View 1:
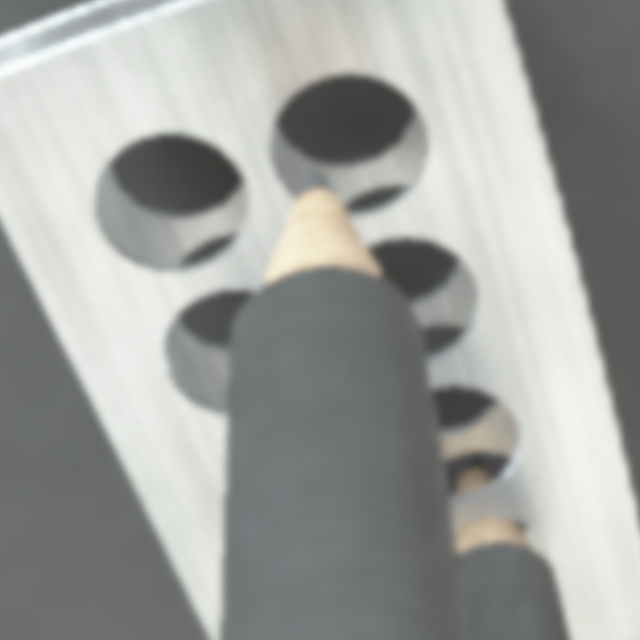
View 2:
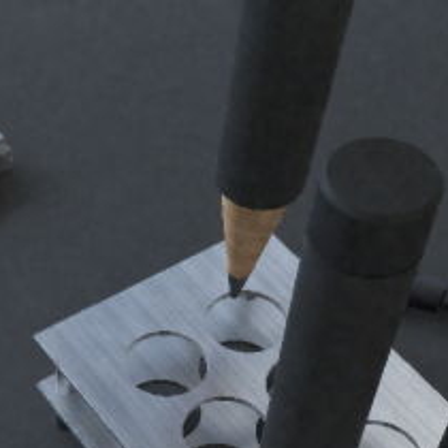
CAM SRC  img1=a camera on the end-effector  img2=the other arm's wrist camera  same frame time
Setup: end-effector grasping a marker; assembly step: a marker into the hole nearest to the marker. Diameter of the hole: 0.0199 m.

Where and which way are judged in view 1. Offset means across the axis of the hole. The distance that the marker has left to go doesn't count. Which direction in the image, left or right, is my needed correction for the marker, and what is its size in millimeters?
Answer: Right, 4.3 mm
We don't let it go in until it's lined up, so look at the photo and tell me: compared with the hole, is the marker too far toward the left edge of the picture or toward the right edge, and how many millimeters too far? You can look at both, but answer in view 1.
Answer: Toward the left edge, 4.3 mm
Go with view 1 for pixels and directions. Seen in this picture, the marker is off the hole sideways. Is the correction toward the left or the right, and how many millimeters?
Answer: Toward the right, 4.3 mm
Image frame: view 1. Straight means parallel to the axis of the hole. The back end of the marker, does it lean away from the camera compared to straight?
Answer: Yes
